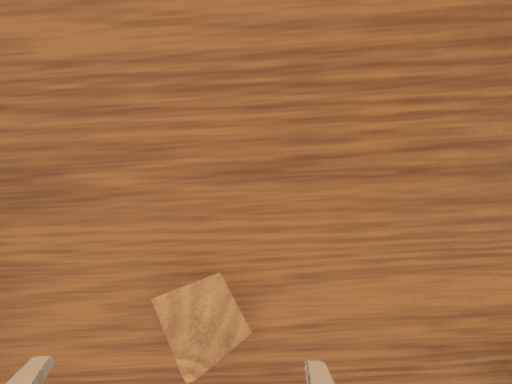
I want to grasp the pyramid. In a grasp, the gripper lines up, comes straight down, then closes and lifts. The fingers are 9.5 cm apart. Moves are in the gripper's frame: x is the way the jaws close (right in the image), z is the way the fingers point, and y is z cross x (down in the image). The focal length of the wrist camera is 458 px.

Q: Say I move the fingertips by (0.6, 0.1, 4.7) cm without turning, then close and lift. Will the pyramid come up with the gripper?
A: No
